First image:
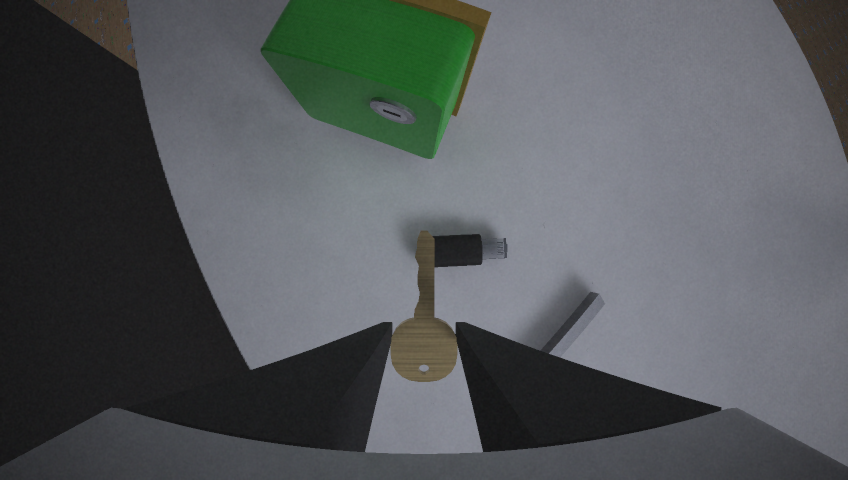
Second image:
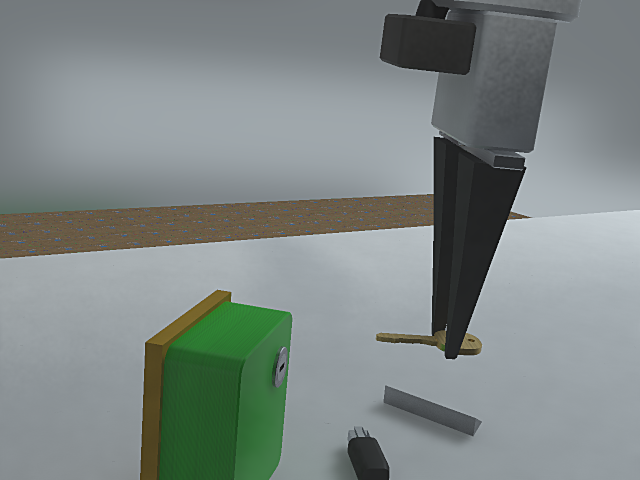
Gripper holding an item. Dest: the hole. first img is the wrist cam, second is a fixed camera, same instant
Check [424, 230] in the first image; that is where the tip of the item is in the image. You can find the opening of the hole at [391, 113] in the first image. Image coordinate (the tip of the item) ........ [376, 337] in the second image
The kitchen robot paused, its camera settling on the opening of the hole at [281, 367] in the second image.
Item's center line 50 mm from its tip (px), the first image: [424, 364]
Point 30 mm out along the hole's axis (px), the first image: [363, 179]
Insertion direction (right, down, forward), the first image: [0.36, -0.93, 0.03]
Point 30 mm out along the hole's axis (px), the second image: [339, 377]
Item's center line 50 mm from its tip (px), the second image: [468, 343]
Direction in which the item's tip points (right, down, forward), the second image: [-0.99, -0.08, -0.15]
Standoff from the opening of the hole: 41.3 mm
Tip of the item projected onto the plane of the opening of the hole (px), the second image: [300, 324]
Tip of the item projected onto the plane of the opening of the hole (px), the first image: [463, 128]
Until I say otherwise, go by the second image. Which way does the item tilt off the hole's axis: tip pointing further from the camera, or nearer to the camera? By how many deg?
Nearer, 20°
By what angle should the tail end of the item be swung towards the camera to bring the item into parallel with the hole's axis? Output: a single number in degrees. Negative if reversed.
+20
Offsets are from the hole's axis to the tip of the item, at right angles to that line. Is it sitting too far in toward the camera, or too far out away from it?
Too far out away from it
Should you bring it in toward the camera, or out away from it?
In toward the camera
